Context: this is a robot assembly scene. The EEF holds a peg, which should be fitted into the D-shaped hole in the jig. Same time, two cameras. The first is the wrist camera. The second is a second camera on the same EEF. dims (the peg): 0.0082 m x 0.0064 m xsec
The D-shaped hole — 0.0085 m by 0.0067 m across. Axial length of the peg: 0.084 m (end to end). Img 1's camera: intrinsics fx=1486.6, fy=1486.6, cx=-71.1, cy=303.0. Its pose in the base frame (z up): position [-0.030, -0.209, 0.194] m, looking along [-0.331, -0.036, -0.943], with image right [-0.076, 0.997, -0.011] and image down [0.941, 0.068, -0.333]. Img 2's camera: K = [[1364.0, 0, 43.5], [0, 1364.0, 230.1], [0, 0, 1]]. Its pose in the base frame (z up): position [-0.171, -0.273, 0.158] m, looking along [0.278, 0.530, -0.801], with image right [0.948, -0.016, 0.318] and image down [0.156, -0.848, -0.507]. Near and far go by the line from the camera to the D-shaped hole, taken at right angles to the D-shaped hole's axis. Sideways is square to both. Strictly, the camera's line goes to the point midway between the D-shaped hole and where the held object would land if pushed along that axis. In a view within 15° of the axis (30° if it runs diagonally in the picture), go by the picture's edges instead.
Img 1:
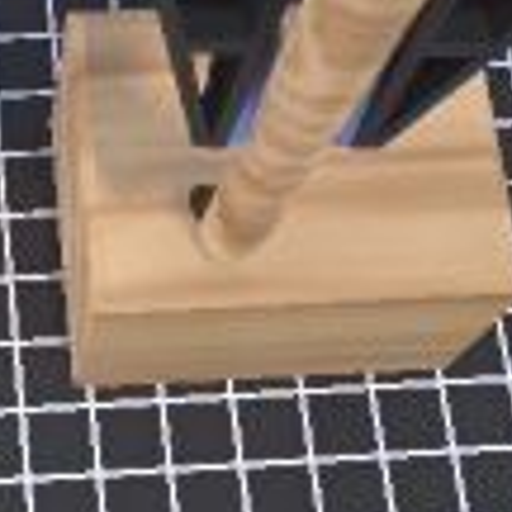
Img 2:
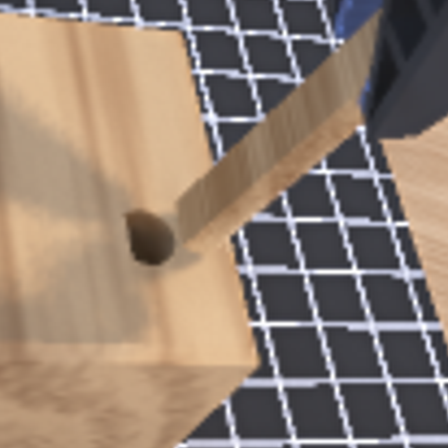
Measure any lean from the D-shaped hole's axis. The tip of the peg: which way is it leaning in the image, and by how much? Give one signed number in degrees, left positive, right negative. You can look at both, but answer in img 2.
7°
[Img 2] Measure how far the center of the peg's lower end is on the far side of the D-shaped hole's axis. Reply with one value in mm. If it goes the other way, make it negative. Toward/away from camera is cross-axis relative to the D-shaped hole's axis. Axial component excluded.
3.8
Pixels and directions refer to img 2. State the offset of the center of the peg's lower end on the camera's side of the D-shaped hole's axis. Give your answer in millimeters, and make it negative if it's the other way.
-3.8
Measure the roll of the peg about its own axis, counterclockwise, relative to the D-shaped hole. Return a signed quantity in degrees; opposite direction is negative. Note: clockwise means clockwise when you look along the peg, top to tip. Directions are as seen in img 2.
-1
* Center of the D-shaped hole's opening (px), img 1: [222, 202]
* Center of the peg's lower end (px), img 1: [233, 232]
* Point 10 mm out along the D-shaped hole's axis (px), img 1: [236, 169]
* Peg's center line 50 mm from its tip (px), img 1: [313, 88]
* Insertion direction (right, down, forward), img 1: [0.01, 0.33, 0.94]
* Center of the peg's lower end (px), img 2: [194, 225]
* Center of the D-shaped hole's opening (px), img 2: [145, 237]
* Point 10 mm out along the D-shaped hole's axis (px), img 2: [175, 197]
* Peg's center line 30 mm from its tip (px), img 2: [330, 104]
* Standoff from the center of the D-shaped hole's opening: 3.4 mm
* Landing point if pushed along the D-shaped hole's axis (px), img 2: [184, 238]
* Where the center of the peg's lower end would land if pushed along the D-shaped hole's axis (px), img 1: [228, 242]
